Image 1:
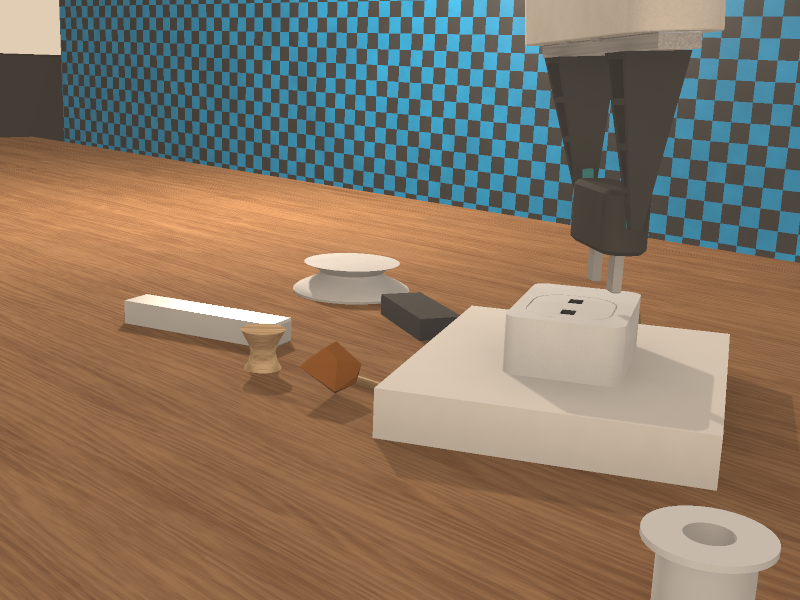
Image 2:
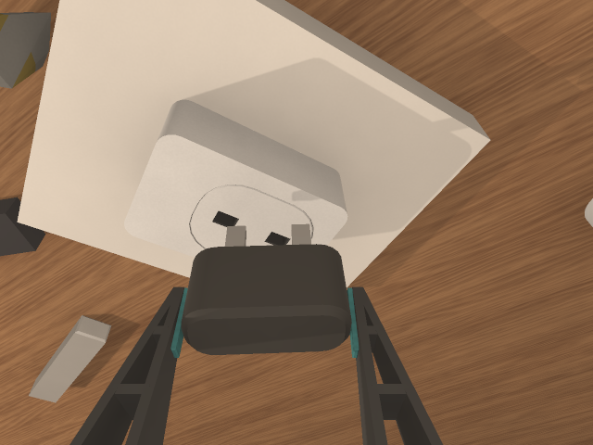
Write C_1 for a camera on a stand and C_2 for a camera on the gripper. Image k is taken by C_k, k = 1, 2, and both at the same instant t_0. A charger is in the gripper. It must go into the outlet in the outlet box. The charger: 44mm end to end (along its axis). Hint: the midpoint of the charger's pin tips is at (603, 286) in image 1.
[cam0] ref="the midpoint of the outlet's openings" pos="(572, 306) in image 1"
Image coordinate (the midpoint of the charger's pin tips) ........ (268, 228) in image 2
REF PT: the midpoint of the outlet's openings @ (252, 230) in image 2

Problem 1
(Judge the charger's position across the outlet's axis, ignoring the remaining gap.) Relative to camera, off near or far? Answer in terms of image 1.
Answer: Near
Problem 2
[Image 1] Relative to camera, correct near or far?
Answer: Far
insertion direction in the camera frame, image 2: [-0.03, -0.66, 0.75]
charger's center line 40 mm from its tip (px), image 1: (611, 192)
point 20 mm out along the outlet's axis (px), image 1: (575, 261)
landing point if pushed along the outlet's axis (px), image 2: (269, 208)
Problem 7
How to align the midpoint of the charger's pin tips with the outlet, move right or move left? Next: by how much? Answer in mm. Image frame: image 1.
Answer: left, 12.4 mm
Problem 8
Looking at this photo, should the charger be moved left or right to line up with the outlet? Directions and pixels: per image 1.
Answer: It should be moved left.
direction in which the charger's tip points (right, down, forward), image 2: [-0.04, -0.66, 0.75]
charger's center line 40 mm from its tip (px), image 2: (267, 324)
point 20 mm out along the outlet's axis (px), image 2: (249, 269)
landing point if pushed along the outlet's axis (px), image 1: (601, 310)
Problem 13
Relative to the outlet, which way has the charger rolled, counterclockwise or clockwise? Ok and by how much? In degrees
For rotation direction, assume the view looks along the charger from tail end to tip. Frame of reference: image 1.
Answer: counterclockwise, 30°
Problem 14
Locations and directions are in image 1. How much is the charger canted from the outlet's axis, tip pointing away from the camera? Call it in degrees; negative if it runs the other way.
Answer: 0
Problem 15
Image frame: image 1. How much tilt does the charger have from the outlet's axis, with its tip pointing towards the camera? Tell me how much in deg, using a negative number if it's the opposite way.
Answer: 0
